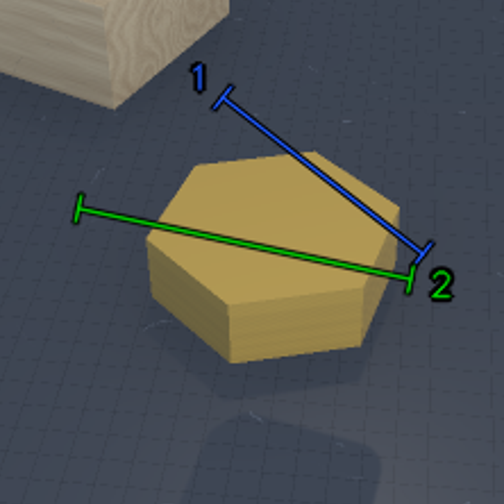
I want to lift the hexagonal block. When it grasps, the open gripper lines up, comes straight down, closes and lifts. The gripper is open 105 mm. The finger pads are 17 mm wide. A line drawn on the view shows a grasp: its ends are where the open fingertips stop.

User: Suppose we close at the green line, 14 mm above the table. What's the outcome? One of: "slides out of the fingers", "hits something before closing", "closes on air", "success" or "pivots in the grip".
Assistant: success
